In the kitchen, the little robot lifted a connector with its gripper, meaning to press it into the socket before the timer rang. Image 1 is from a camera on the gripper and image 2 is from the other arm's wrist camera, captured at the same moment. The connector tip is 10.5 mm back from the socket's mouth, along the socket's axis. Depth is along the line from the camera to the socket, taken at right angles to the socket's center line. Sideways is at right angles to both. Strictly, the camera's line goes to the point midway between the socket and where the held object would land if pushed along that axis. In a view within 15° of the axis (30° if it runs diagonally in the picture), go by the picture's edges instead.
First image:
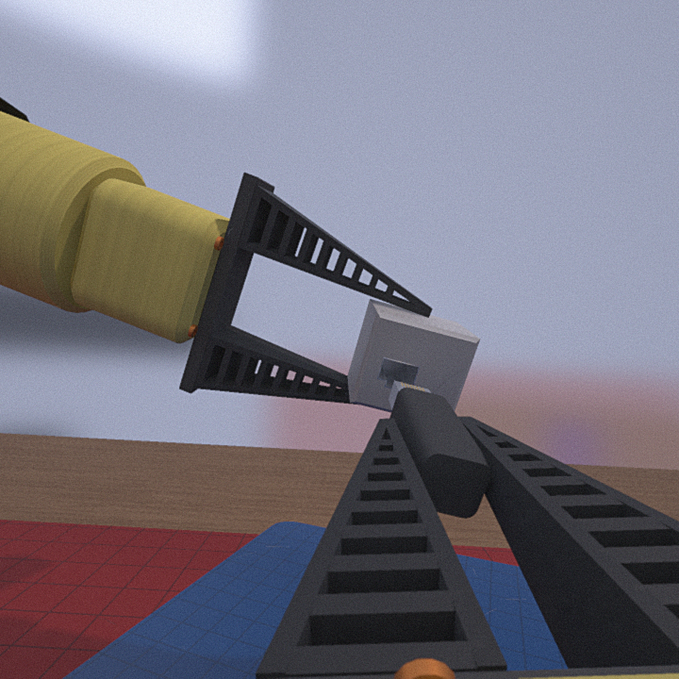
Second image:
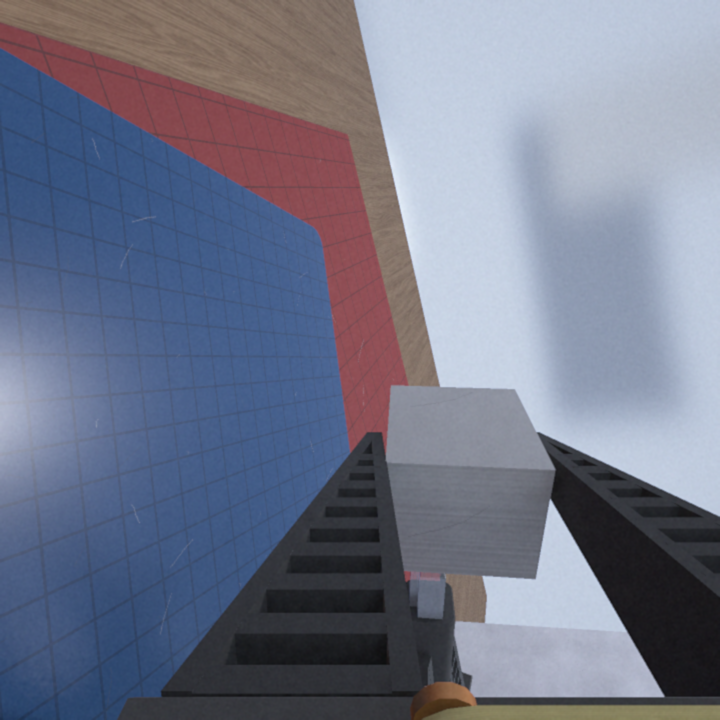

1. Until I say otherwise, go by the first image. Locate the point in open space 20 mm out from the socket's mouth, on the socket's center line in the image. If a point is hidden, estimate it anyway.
x=408, y=393

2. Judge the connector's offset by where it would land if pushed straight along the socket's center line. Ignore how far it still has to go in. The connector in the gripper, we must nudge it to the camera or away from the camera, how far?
To the camera, 4.3 mm.

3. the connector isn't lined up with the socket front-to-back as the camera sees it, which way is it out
back, away from the camera

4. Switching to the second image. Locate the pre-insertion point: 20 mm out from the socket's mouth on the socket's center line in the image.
x=442, y=595

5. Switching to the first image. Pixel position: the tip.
x=408, y=394

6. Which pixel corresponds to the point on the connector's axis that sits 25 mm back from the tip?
x=424, y=427

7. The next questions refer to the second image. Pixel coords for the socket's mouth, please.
x=447, y=537

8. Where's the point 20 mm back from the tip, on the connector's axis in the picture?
x=428, y=613

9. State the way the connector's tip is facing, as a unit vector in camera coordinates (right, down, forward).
[-0.01, -0.92, -0.38]

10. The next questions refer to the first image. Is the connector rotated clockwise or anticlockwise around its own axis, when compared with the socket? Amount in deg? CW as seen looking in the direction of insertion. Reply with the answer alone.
0.0 degrees

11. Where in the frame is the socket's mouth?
x=398, y=372

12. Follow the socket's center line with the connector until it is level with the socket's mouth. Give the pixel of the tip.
x=403, y=383

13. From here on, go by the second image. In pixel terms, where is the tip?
x=431, y=559

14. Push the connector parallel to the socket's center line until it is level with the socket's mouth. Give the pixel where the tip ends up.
x=433, y=529

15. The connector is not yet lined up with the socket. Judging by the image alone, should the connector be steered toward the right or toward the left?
Toward the right

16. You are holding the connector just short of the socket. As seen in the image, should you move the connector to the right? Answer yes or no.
Yes
